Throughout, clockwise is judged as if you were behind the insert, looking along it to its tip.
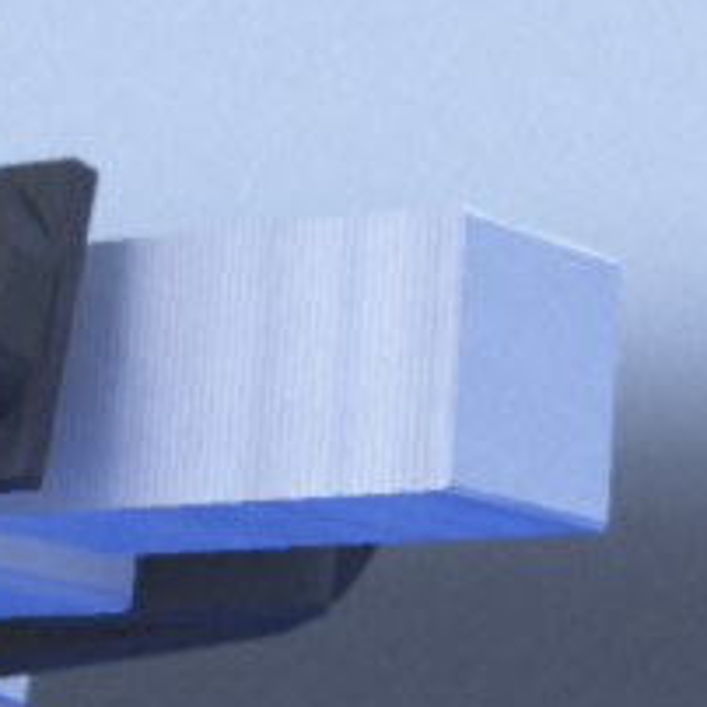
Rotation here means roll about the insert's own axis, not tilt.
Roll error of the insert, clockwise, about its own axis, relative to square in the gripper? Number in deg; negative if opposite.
8.3
